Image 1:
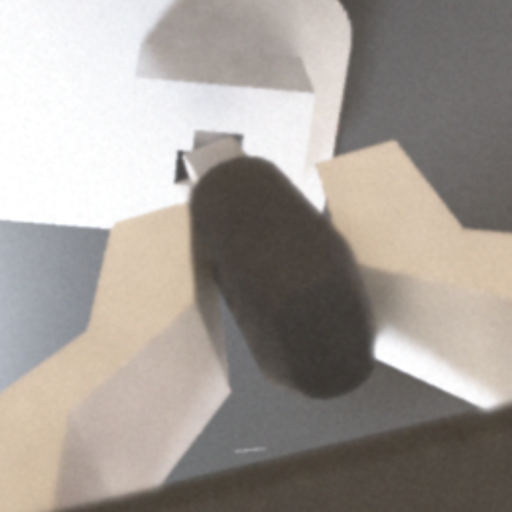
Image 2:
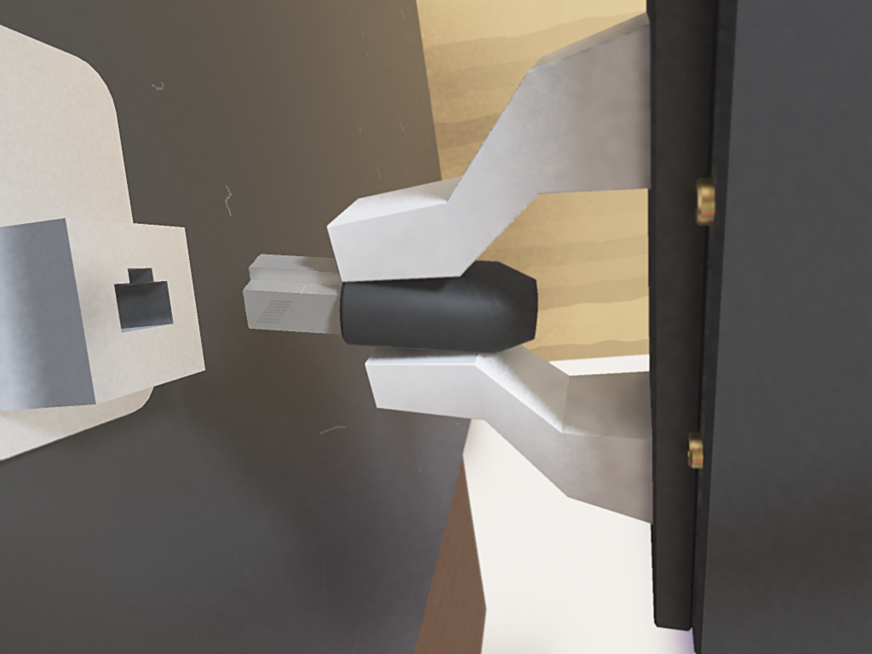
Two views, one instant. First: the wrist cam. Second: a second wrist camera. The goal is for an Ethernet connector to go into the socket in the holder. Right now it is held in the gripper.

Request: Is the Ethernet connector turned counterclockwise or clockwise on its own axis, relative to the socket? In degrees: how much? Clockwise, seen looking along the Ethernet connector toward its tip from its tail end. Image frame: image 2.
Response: 23° counterclockwise
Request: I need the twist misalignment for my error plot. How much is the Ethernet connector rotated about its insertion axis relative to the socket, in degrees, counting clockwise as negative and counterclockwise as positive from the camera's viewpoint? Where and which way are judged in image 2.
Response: 23°
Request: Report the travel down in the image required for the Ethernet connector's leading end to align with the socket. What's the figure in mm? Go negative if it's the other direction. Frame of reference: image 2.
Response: +0.2
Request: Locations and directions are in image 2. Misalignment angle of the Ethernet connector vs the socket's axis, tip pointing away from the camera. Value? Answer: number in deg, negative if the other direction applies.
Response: -7
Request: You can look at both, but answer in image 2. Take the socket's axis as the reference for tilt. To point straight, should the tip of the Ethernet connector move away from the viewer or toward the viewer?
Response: away
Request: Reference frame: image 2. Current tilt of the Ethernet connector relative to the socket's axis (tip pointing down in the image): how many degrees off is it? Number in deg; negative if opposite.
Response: -9
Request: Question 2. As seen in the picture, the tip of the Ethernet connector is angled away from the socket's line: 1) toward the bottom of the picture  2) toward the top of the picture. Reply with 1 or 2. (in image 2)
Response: 2
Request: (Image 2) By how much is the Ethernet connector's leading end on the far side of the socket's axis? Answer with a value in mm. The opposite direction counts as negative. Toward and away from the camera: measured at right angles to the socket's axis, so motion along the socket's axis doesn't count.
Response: +5.0
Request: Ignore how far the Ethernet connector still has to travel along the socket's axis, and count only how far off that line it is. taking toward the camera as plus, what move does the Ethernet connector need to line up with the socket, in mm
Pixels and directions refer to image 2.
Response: +5.0 mm
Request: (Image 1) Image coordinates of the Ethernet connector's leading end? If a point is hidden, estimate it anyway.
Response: (220, 185)
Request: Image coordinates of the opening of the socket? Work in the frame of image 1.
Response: (214, 170)
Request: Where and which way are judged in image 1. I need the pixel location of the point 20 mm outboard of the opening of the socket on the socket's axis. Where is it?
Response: (218, 232)
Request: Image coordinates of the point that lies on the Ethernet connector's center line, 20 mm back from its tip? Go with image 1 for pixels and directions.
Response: (258, 241)
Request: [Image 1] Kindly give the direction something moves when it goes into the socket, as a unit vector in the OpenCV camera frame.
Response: [0.04, -0.38, 0.92]
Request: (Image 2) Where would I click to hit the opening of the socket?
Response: (145, 305)
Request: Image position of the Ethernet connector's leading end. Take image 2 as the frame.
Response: (258, 292)
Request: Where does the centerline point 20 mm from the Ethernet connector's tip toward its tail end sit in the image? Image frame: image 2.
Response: (383, 299)
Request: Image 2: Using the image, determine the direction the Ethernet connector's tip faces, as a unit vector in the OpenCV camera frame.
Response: [-1.00, -0.06, 0.06]
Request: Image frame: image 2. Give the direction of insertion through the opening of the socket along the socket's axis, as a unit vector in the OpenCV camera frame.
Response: [-0.98, 0.08, 0.20]
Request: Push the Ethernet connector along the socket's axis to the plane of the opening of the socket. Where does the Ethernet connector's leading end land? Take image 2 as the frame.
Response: (165, 301)
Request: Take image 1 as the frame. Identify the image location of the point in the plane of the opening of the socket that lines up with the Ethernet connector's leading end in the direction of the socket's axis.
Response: (217, 139)
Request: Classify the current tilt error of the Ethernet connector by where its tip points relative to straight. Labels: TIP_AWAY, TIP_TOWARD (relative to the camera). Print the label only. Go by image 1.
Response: TIP_AWAY
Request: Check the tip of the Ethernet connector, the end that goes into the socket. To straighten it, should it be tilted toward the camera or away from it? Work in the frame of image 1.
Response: Toward the camera
